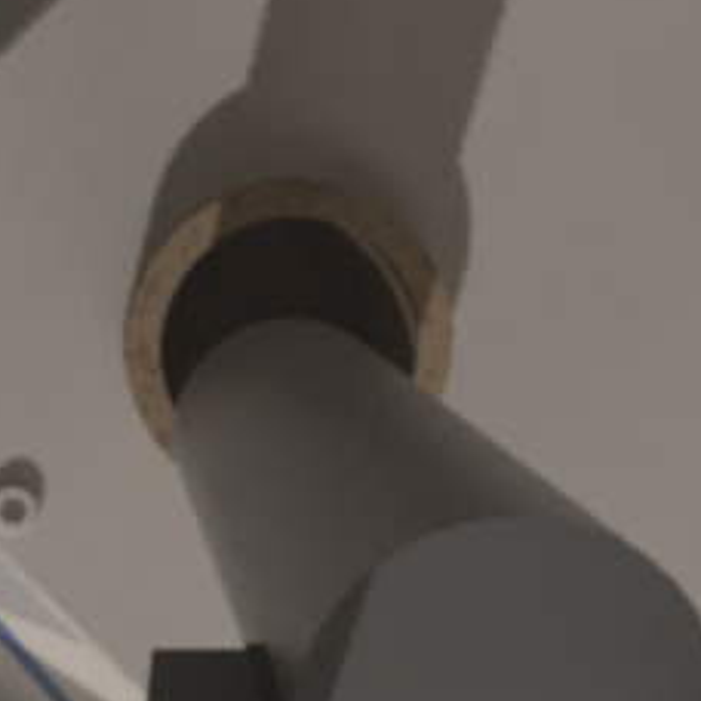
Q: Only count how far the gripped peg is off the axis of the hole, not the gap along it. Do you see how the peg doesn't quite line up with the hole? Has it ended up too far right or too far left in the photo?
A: It's ended up too far left.
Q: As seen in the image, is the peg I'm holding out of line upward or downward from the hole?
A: downward
